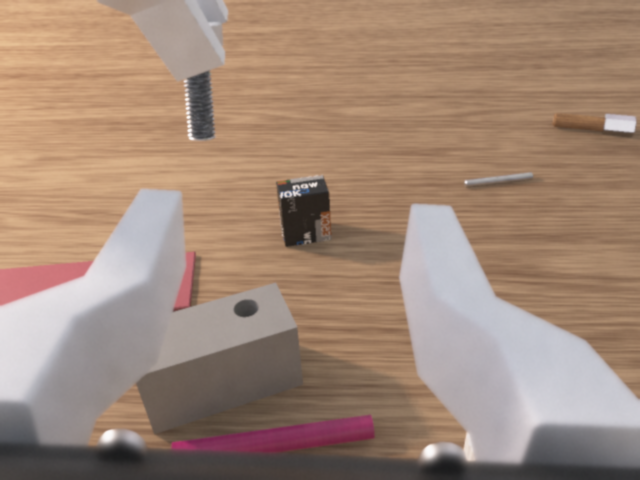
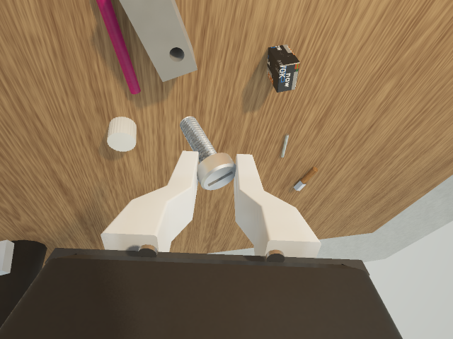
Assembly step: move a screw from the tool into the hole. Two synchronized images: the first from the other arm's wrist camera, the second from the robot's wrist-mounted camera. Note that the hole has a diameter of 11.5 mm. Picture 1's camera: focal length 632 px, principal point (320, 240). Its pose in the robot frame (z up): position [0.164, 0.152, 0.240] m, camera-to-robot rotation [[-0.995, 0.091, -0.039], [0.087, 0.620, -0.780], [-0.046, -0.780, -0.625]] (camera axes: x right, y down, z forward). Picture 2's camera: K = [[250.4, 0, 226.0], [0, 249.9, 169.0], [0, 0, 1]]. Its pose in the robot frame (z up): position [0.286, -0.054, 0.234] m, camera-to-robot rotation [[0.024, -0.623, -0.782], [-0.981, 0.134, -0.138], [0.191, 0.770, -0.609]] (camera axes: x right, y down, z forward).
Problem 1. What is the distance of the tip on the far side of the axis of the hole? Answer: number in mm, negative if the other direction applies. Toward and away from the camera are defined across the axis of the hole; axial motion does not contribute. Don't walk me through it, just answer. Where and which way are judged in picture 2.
-5.6
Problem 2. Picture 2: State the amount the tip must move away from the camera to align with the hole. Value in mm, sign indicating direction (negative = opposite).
5.6
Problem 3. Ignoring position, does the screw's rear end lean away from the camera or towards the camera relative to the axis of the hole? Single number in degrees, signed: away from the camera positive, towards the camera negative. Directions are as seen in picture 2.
4
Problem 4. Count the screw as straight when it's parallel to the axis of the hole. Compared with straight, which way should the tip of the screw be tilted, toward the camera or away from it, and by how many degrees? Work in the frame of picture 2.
Away from the camera, 4°
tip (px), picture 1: (202, 138)
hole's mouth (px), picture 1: (246, 308)
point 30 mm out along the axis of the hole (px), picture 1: (237, 257)
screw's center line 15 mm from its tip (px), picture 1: (199, 96)
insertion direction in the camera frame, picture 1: [0.05, 0.78, 0.62]
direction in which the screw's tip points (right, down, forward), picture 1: [0.00, 0.93, 0.38]
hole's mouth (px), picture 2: (176, 54)
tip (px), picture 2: (187, 122)
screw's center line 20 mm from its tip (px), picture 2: (202, 148)
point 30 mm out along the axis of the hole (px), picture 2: (179, 75)
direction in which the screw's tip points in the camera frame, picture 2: [-0.46, -0.74, 0.49]
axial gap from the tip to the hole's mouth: 87.4 mm
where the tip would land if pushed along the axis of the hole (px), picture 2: (176, 47)
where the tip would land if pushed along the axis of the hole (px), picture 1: (233, 308)
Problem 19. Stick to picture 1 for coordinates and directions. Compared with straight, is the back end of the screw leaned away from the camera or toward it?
Away from the camera
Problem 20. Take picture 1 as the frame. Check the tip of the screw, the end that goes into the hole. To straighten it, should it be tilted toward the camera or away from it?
Away from it
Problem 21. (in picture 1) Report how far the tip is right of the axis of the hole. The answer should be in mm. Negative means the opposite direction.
-5.5
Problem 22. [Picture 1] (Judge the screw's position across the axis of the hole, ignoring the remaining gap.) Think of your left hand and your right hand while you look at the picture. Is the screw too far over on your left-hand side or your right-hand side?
It's too far over on the left-hand side.
